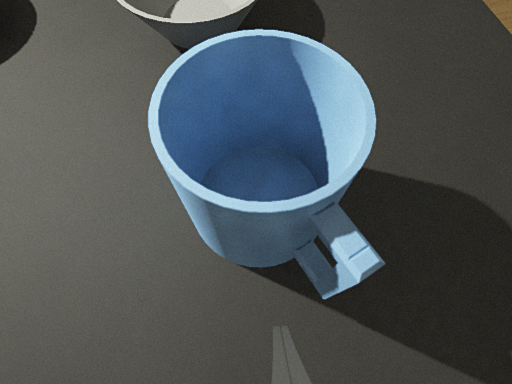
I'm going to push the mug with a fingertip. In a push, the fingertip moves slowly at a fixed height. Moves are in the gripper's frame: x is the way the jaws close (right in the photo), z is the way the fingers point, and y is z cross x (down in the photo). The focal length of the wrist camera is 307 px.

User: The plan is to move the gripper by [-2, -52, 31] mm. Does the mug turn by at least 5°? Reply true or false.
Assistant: false

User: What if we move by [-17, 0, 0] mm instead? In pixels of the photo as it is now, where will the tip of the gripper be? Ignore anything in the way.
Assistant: [235, 338]

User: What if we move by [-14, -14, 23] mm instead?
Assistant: [243, 278]

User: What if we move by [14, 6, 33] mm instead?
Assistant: [302, 309]

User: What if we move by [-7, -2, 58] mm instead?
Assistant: [257, 275]

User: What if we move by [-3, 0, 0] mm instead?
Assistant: [273, 337]

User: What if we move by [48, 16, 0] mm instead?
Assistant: [403, 372]
